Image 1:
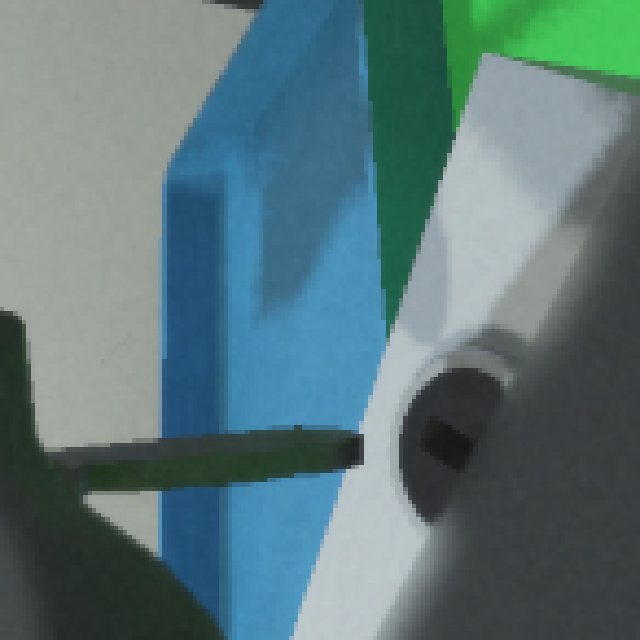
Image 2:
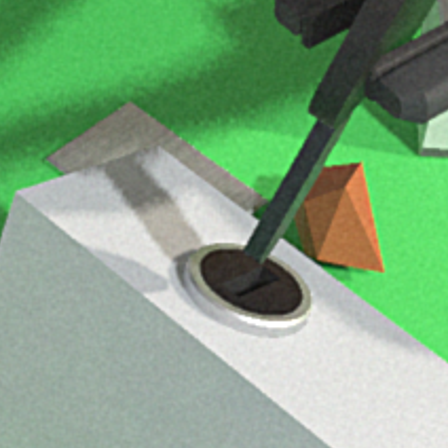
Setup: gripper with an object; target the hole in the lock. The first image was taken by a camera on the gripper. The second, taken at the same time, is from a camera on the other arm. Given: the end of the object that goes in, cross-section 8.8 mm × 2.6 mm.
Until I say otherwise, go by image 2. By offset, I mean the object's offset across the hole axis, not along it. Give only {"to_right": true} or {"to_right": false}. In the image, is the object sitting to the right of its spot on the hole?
{"to_right": false}
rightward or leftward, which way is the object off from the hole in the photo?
leftward
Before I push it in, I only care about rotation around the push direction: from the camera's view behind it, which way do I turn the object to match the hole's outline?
Clockwise
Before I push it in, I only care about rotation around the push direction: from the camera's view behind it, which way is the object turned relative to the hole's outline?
Counterclockwise
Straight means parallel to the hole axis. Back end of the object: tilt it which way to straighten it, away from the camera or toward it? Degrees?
Away from the camera, 9°
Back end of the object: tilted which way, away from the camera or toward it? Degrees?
Toward the camera, 9°
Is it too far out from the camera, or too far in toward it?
Too far in toward the camera, 5 mm.
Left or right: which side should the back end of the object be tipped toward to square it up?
Left
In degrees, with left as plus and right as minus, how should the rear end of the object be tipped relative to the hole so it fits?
+5°
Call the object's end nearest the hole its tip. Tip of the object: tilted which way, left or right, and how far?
5° to the left
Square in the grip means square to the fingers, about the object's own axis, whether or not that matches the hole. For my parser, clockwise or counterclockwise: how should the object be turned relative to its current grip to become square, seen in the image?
clockwise
